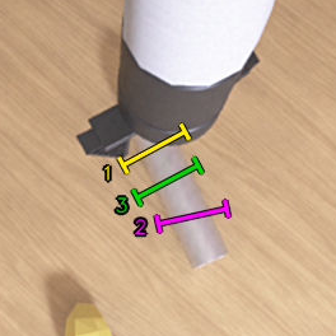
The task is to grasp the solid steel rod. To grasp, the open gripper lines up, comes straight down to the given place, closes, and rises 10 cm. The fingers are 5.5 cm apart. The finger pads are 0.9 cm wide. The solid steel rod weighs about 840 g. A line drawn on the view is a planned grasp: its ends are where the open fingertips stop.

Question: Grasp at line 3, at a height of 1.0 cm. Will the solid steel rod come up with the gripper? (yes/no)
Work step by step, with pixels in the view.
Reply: Open fingertips: (137, 197) and (198, 165)
Way in: clear.
The fingers overlap it by 2.1 cm from their tips.
Width at the pads: 3.1 cm
Once gripped, the pads press on it head-on.
Weight: about 840 g
Center of mass: (172, 177), 0.1 cm horizontally from the middle of where it's gripped
The pads can hold that.
Answer: yes
